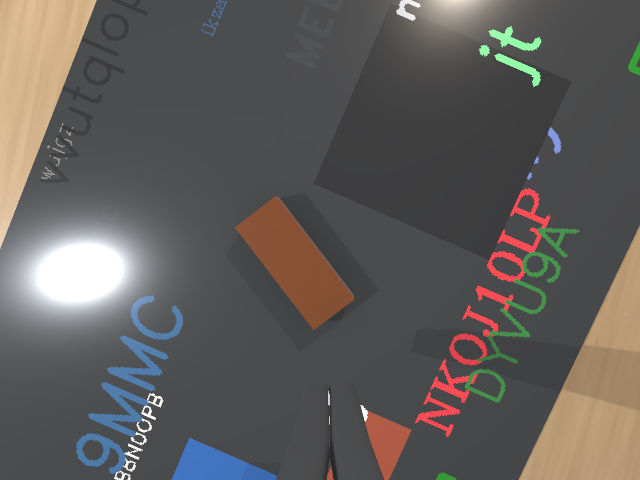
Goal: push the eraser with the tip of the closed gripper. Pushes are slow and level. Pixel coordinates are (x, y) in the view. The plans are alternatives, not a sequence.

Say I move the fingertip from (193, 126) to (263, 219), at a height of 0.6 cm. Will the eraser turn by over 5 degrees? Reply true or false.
false

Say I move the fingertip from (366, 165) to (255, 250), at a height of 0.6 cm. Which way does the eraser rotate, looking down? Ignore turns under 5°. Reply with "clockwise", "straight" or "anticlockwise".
anticlockwise

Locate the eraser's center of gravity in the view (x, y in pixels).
(296, 261)

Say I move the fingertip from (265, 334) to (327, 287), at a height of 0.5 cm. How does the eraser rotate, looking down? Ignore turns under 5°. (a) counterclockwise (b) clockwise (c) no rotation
a

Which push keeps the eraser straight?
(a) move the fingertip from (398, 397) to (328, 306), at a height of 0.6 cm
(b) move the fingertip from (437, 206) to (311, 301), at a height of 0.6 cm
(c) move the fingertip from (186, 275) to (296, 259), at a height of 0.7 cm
(a)

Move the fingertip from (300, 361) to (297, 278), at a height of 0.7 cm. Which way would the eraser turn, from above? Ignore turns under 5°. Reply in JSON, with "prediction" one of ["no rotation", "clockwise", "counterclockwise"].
{"prediction": "counterclockwise"}

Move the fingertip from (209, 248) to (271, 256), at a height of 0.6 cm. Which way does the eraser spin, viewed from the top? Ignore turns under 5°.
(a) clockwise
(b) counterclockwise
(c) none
a

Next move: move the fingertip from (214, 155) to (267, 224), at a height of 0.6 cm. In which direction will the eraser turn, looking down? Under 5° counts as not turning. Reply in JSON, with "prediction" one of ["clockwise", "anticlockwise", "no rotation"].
{"prediction": "no rotation"}

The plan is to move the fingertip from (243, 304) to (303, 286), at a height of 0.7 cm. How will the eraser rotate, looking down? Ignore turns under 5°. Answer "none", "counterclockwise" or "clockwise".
counterclockwise

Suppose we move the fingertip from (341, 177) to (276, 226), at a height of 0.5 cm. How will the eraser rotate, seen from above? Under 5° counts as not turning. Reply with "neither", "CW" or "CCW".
CCW

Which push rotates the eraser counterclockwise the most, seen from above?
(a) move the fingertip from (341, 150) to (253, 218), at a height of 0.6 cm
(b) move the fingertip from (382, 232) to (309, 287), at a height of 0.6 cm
(a)

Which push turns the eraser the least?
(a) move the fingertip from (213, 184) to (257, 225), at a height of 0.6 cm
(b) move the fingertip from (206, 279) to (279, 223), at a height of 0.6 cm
(a)
